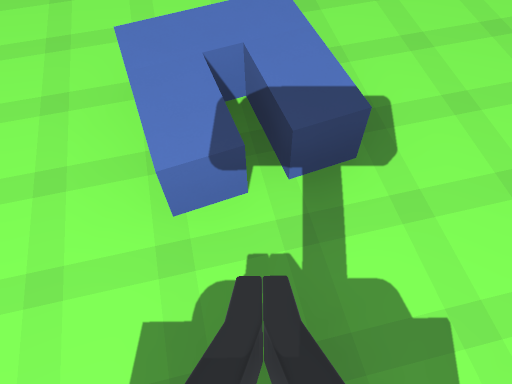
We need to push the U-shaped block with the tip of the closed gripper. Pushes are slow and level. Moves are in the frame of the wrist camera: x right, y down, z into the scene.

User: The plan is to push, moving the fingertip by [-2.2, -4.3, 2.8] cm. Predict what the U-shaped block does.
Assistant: It slides, and turns clockwise by about 10° (seen from above).
